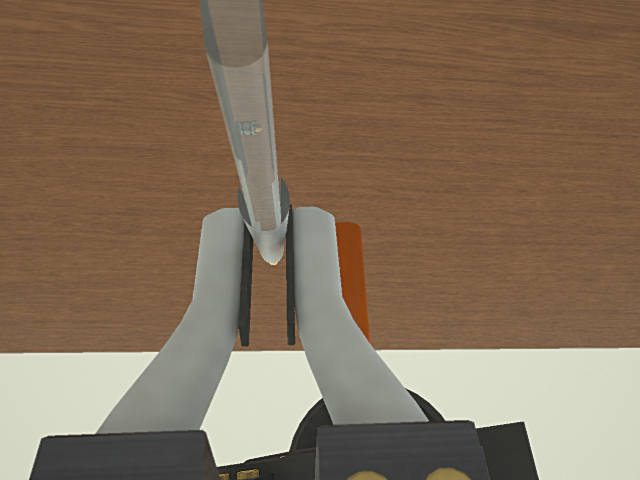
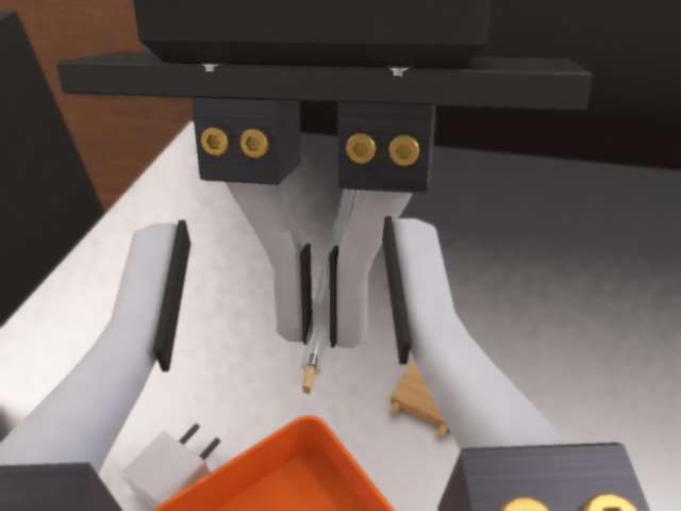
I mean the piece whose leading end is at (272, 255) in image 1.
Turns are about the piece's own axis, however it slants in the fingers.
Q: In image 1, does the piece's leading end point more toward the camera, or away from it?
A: Away
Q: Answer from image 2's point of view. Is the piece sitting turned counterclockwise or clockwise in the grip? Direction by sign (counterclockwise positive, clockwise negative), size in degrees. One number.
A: -6
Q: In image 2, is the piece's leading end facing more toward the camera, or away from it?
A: Toward
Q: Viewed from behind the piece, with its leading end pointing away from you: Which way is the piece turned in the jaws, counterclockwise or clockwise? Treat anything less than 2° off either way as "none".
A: Counterclockwise
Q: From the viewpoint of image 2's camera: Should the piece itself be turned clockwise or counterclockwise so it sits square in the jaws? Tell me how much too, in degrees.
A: Counterclockwise, 6°
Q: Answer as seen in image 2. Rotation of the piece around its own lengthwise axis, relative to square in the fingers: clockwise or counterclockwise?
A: Clockwise
